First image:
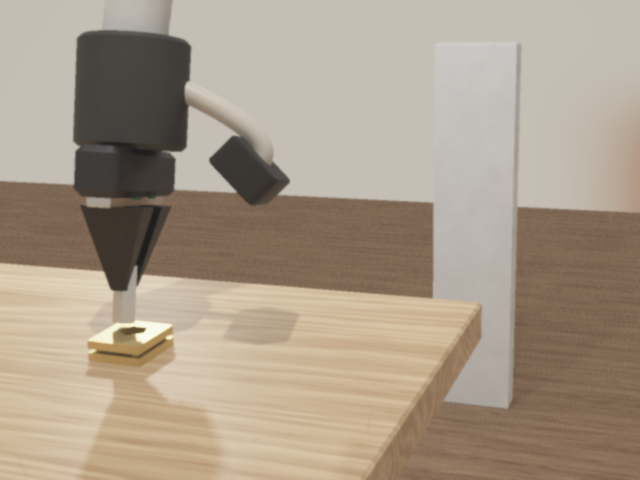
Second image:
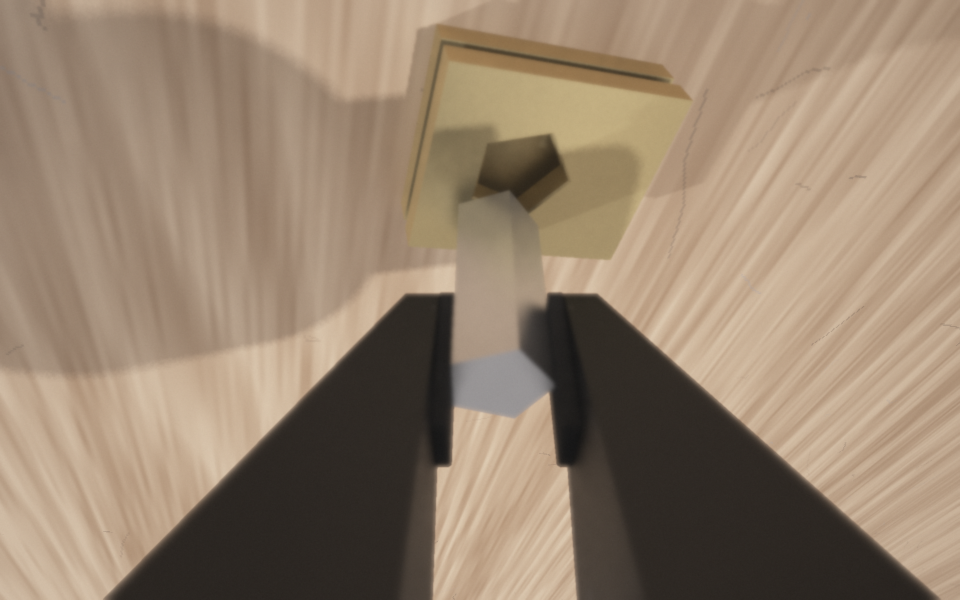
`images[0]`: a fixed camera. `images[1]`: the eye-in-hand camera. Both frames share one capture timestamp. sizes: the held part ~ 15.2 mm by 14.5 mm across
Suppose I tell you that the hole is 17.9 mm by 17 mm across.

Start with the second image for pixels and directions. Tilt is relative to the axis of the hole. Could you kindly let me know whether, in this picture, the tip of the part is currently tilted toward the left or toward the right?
The tip is tilted toward the right.

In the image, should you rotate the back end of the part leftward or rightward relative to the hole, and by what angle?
Rightward, 9°

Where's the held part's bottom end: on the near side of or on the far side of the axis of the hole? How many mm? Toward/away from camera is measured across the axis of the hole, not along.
5.6 mm to the far side

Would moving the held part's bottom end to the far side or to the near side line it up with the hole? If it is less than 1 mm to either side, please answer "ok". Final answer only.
Near side

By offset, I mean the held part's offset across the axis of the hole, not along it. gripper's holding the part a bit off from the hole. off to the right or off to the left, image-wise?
to the left

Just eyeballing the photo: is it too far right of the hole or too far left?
It's too far left.

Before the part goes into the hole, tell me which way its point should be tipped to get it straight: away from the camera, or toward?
Toward

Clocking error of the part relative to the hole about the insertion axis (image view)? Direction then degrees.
CCW 14 deg

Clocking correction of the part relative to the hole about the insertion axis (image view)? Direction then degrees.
CW 14 deg

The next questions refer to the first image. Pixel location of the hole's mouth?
[133, 330]

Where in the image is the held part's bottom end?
[124, 322]

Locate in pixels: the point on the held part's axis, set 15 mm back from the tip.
[125, 299]

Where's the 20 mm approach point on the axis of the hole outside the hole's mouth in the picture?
[131, 300]

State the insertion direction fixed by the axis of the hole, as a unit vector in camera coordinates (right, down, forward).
[0.02, 0.97, 0.24]

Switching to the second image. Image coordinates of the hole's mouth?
[521, 176]

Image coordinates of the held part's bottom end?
[494, 225]

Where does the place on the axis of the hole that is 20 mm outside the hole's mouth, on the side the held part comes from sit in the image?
[551, 249]

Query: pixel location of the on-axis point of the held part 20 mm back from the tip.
[496, 300]

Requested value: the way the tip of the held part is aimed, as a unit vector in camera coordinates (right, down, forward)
[0.00, -0.69, 0.73]

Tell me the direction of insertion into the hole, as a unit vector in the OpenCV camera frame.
[-0.19, -0.71, 0.68]

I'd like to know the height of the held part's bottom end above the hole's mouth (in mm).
3.5

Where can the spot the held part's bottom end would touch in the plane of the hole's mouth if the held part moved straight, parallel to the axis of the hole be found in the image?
[490, 213]

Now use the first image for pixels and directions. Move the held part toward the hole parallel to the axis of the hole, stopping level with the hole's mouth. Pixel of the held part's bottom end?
[124, 327]
